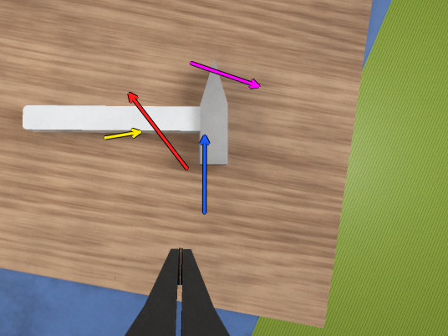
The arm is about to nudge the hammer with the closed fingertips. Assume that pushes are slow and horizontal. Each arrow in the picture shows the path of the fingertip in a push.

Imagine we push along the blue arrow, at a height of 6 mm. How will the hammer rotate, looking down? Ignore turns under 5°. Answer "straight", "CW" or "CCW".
straight
